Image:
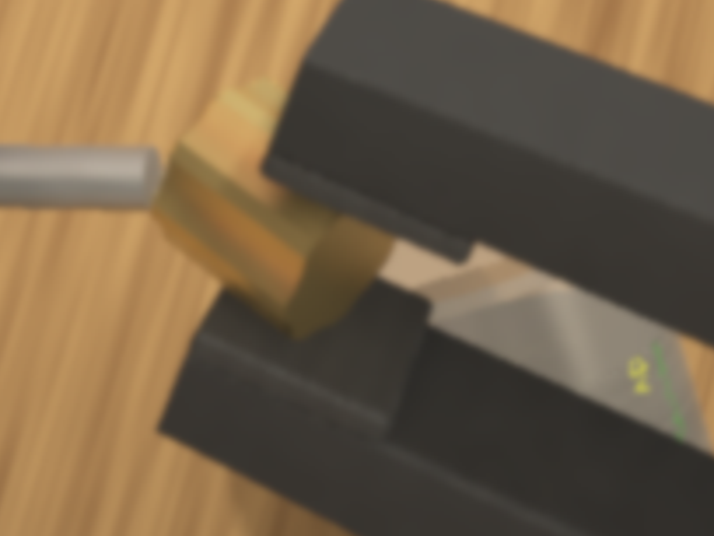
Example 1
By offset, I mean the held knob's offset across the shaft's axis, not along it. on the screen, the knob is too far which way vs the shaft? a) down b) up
b

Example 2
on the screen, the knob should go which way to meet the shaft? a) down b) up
a

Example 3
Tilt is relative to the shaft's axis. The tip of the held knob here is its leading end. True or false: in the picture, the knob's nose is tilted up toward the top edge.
True

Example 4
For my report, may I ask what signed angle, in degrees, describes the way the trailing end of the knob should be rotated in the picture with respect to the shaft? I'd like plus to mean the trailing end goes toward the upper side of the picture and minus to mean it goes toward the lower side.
+32°

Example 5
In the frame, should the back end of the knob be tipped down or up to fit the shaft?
up

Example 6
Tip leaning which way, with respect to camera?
Away from the camera.

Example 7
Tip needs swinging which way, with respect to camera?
Toward the camera.
